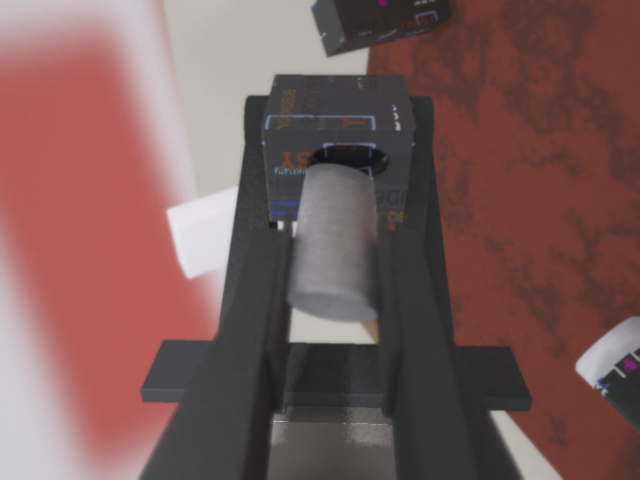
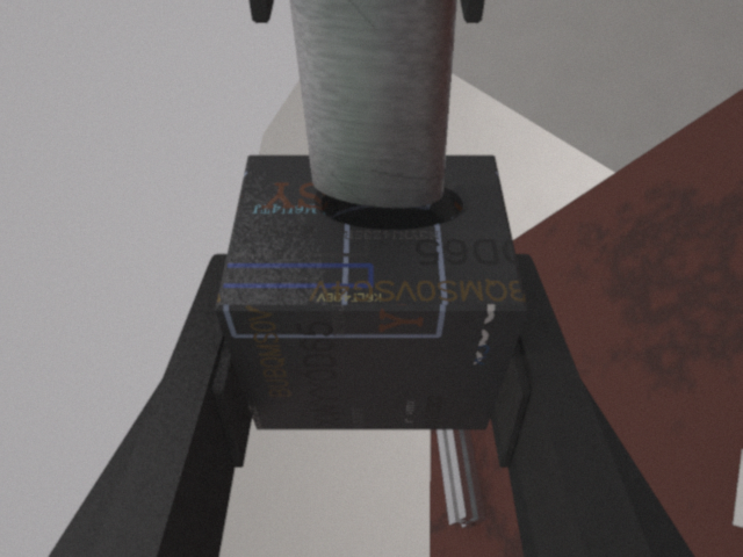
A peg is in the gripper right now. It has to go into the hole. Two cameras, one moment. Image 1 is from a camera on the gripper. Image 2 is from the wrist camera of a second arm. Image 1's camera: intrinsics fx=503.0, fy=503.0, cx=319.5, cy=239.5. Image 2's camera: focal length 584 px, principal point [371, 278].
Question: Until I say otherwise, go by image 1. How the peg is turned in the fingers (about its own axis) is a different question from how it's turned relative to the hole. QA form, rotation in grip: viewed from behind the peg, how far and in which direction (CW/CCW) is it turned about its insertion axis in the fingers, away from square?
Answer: 13° CW
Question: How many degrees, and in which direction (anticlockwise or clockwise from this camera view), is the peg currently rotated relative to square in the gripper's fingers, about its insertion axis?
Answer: 13°, clockwise
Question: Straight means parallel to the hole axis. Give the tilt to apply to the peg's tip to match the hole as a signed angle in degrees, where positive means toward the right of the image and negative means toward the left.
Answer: -2°
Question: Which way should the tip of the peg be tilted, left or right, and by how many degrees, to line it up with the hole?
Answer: Left, 2 degrees
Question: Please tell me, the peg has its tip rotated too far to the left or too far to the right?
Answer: Too far to the right.
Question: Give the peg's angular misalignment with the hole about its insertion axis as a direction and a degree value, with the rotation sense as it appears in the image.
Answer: clockwise 13 deg
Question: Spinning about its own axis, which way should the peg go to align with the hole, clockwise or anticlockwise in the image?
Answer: It should go anticlockwise.
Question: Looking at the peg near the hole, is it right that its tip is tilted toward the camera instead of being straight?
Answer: No
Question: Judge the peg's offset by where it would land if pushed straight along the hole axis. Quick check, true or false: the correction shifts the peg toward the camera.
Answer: True
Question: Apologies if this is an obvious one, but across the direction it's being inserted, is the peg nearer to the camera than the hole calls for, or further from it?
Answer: further
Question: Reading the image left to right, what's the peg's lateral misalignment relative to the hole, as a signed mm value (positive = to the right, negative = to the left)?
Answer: -2 mm
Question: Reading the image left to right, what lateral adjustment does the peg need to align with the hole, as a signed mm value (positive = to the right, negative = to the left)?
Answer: +2 mm
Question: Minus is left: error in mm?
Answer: -2 mm
